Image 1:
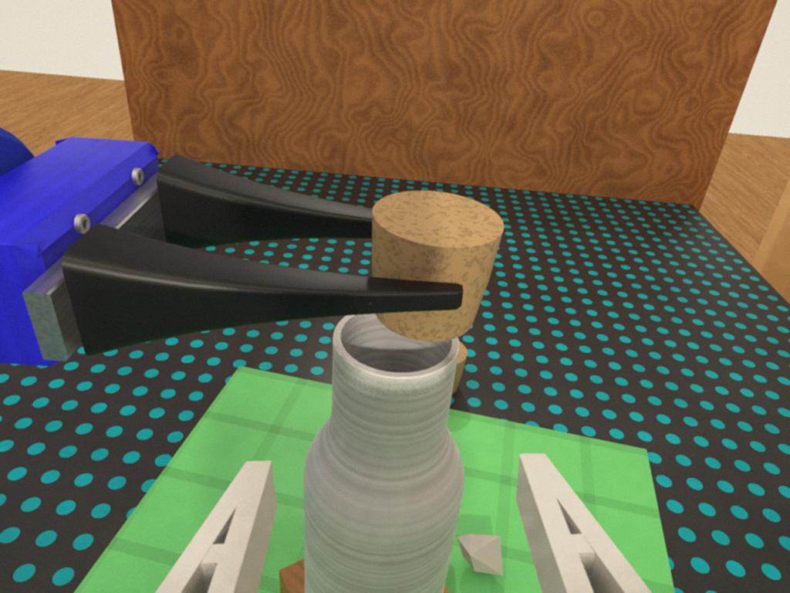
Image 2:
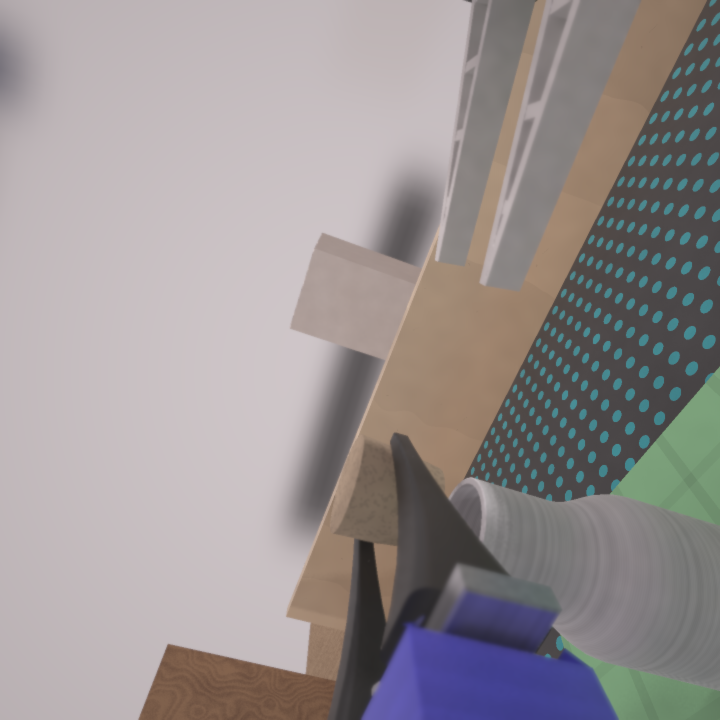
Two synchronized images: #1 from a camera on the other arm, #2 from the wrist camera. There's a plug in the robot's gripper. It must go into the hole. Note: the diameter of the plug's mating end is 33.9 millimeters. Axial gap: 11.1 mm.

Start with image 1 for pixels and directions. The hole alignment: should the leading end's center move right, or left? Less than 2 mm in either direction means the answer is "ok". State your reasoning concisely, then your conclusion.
Leading end at (424, 311), hole at (396, 337)
Gap along the axis ≈ 11.1 mm
Pushed straight in, it lands at (420, 341)
Its miss has a component of 24.4 px right
Scale that way ≈ 3.21 px/mm
Offset = 24.4 / 3.21 = 7.6 mm
So: Left
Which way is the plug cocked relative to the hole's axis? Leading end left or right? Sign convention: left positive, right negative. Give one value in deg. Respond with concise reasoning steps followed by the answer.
Leading end at (424, 311)
30 mm back along its center line: (437, 220)
If it were straight, that would be at (434, 220)
The difference has a component of 2.8 px right
At about 3.66 px/mm, that's 2.8 / 3.66 = 0.8 mm
Its rear end leans asin(0.8 / 30) = 2° that way, so its leading end points left
So: 2
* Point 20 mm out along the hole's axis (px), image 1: (401, 281)
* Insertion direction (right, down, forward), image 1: [-0.07, 0.85, 0.52]
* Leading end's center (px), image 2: (427, 507)
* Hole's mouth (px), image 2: (458, 531)
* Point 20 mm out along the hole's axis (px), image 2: (405, 517)
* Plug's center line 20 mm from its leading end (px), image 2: (376, 491)
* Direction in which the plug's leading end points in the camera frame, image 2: [0.94, 0.32, 0.13]
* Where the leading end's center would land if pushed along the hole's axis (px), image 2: (455, 515)
